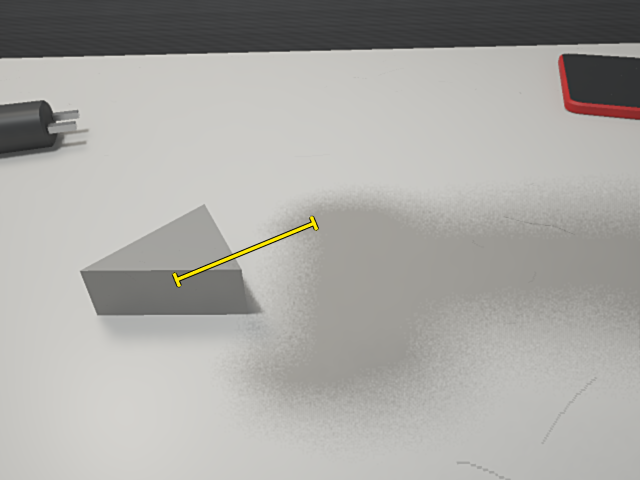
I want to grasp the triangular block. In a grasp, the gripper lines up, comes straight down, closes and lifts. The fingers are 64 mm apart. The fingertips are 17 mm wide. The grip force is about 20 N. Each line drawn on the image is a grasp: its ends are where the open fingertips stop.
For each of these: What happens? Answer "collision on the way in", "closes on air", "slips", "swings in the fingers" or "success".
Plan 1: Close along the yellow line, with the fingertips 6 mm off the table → collision on the way in
